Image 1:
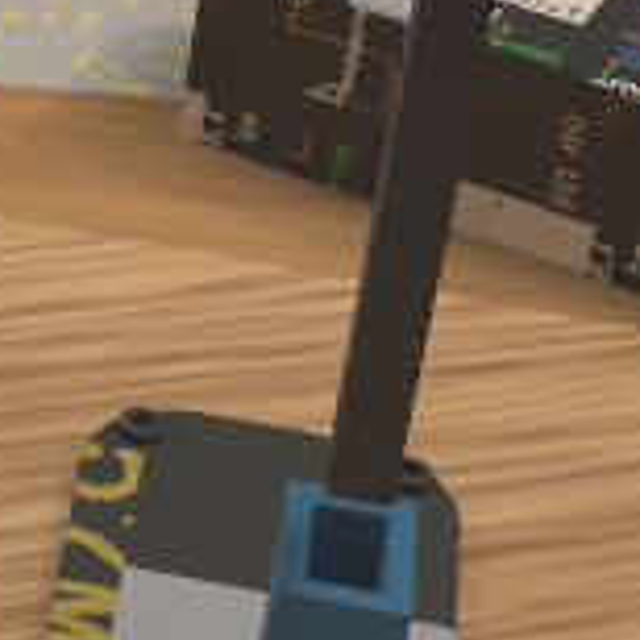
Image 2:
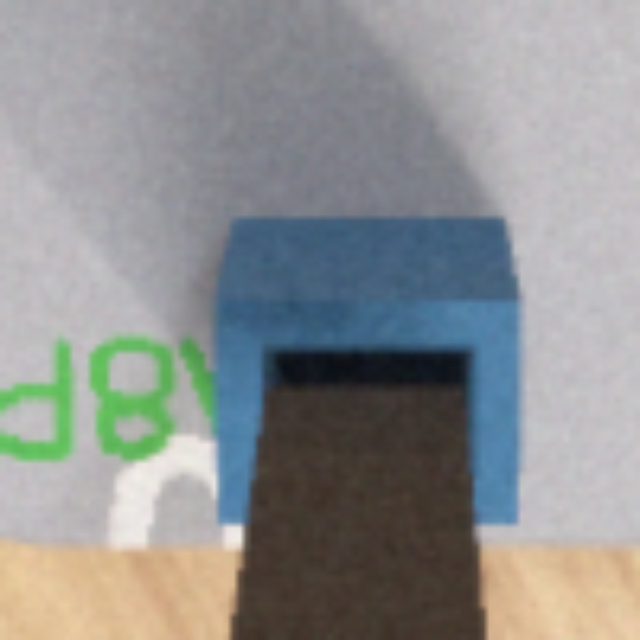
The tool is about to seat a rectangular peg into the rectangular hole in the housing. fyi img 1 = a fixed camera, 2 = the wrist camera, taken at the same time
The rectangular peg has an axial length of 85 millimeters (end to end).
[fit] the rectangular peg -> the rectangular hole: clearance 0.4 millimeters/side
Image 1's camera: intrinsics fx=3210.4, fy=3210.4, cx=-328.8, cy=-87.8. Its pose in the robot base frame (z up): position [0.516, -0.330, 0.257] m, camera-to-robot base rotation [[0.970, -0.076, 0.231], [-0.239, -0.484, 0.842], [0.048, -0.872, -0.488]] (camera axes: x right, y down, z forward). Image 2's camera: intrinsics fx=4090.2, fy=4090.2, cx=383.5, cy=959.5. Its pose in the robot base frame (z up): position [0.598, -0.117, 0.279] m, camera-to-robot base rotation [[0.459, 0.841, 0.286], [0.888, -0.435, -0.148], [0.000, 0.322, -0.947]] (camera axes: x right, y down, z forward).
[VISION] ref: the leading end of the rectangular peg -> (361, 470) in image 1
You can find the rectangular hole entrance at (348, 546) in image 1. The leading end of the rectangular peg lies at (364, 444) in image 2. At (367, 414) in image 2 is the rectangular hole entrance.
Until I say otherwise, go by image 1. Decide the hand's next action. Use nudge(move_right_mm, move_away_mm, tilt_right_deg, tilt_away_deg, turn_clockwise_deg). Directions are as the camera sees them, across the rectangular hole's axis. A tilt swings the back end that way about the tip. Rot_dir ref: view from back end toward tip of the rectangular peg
nudge(0.2, 0.2, 0, 0, 0)
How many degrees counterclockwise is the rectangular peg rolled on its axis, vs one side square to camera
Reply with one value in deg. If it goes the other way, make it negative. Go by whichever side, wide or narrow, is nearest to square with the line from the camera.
4
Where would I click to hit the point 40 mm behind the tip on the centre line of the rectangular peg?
(439, 72)
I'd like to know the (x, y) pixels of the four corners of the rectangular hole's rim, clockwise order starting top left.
(314, 501), (389, 515), (384, 592), (307, 577)
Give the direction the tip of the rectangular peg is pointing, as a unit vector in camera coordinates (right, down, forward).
[-0.05, 0.87, 0.49]
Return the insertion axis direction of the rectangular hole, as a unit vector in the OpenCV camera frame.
[-0.05, 0.87, 0.49]
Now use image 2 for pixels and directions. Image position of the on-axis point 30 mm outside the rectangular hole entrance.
(365, 550)
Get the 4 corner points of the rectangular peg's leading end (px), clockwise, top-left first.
(264, 386), (463, 386), (462, 502), (265, 502)
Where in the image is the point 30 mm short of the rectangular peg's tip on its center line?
(360, 593)
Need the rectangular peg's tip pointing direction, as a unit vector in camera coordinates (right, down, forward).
[0.00, -0.32, 0.95]
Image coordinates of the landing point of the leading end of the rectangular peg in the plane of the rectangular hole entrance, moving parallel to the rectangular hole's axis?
(364, 410)
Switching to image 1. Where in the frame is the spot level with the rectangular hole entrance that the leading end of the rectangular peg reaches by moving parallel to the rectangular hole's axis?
(346, 546)
